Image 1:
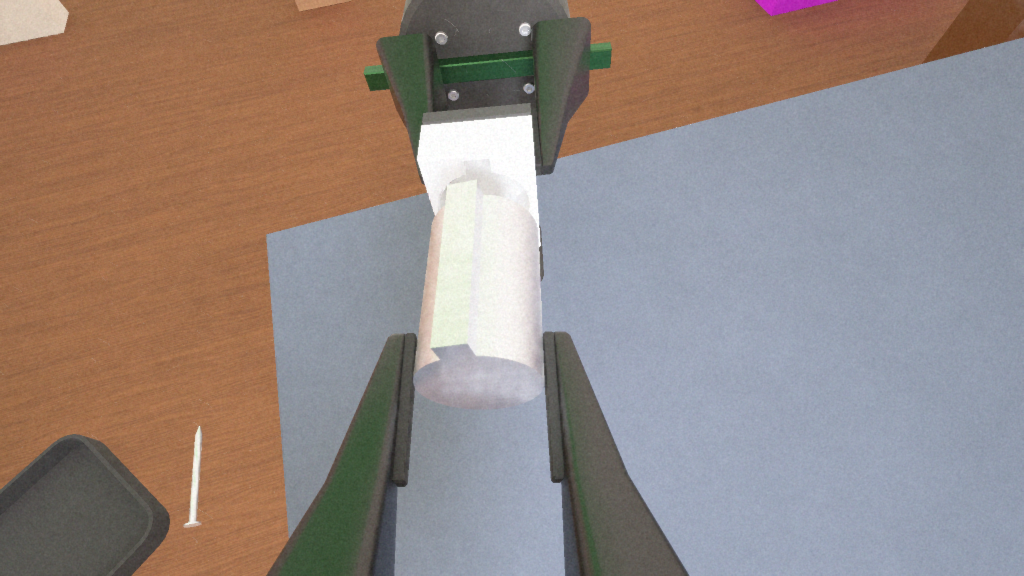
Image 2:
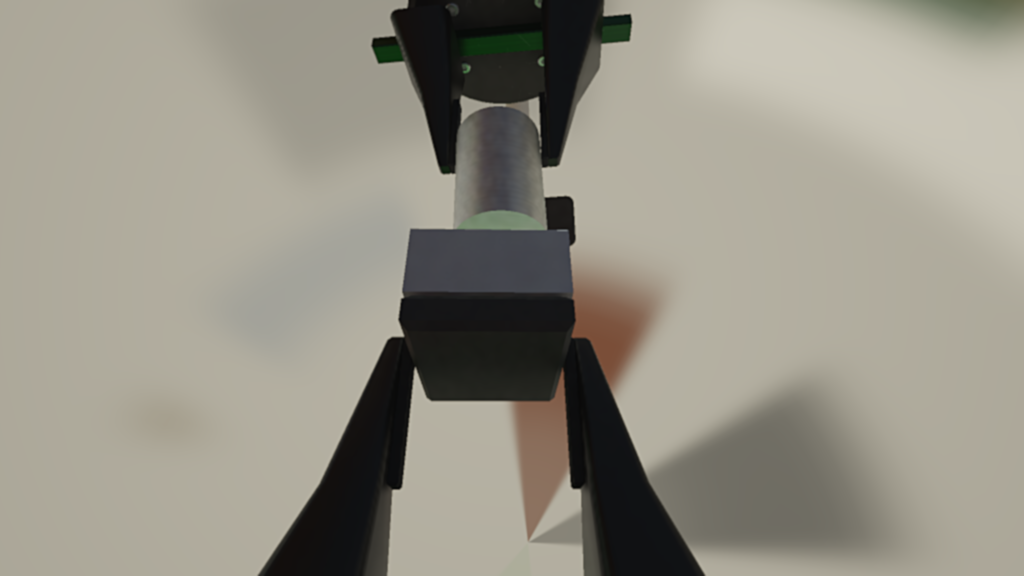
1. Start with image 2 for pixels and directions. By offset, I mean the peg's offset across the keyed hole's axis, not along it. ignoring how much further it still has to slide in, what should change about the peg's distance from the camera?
make it closer
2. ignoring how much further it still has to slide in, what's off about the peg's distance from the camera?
it's too far
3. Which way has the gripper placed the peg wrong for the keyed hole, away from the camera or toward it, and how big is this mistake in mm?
Away from the camera, 14.8 mm.
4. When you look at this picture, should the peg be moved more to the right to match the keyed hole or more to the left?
left
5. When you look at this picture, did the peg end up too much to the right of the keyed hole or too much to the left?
right
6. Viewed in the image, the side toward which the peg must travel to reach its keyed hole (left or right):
Left
